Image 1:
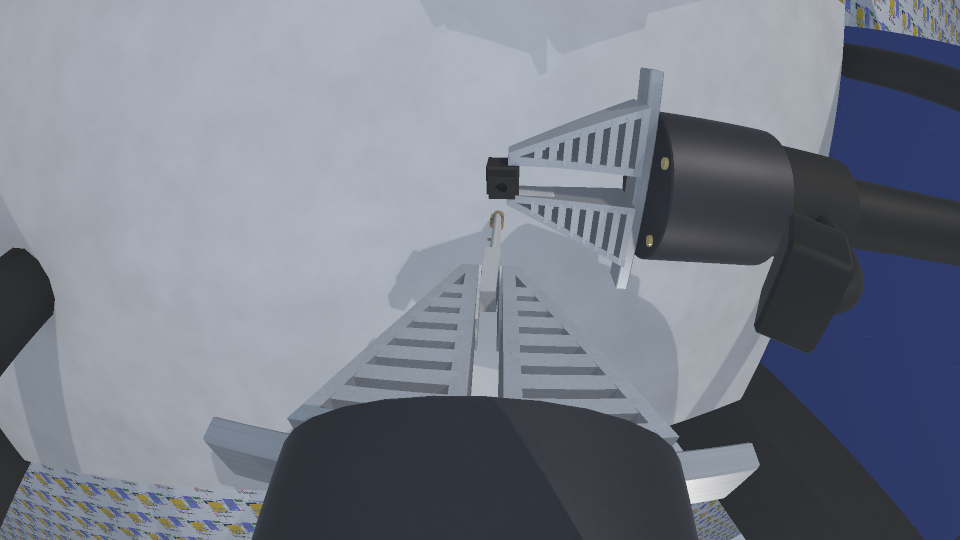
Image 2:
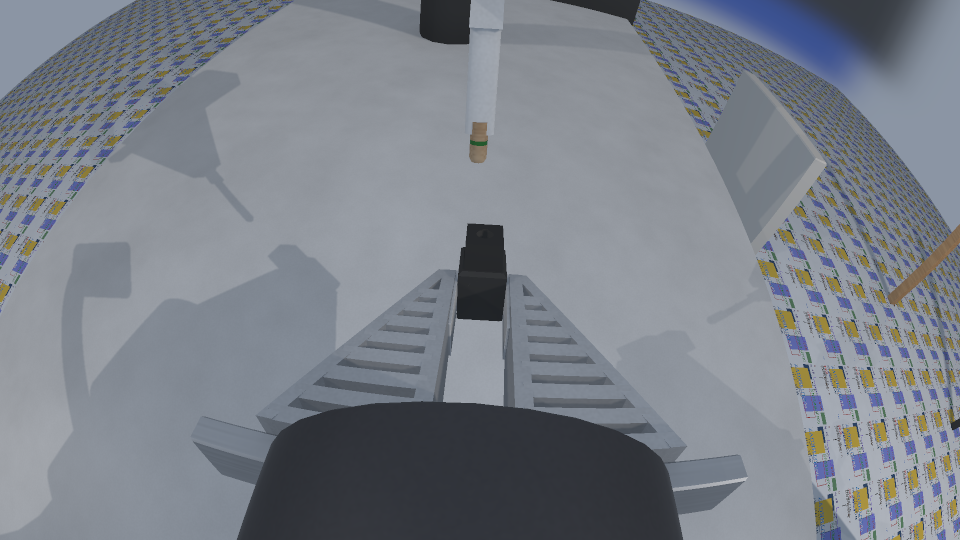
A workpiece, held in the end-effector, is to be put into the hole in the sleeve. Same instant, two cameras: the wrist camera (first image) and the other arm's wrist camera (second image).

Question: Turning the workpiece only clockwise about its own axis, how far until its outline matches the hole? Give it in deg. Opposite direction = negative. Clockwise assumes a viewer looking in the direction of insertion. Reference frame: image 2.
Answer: 1
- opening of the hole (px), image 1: [501, 188]
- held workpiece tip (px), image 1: [498, 214]
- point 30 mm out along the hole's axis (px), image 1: [497, 219]
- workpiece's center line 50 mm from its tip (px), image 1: [488, 295]
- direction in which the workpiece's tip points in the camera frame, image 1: [0.09, -0.53, 0.84]
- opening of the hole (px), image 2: [485, 234]
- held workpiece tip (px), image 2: [477, 161]
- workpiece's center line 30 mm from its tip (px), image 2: [485, 32]
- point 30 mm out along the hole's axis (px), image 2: [493, 118]
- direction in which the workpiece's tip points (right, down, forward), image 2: [-0.06, 0.82, 0.56]
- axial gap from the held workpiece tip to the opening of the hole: 19.4 mm
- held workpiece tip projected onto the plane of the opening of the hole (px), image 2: [473, 233]
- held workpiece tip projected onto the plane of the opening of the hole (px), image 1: [501, 195]
